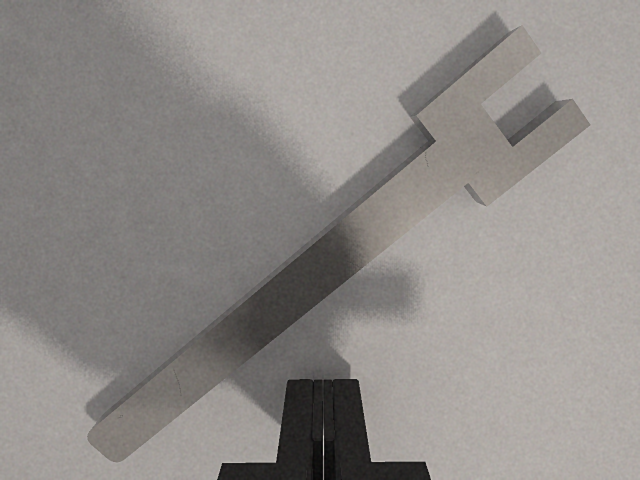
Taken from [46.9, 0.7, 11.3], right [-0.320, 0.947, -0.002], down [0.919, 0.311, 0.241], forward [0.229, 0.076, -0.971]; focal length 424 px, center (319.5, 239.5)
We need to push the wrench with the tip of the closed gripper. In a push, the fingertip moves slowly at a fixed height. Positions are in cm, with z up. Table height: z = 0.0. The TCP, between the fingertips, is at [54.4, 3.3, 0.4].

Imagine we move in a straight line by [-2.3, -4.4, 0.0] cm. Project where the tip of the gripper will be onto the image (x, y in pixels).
[197, 299]

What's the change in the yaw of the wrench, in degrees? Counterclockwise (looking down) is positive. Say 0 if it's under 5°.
-25
